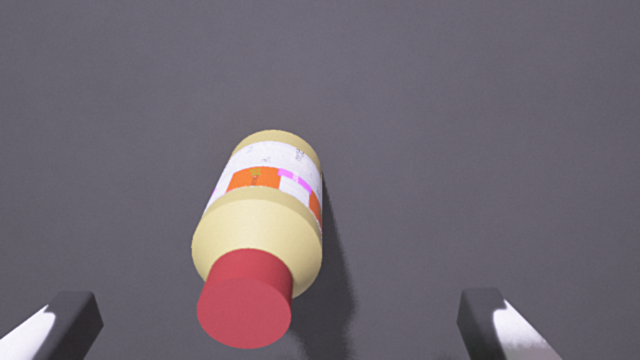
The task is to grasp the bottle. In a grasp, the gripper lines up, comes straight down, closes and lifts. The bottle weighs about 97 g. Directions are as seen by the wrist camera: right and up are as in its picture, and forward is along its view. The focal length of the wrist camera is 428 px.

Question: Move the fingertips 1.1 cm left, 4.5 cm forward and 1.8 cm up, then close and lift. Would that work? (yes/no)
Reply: no

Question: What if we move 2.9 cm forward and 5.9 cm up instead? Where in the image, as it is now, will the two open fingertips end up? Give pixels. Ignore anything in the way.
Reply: (151, 72) and (425, 69)

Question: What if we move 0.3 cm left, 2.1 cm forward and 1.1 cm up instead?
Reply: (130, 243) and (421, 240)
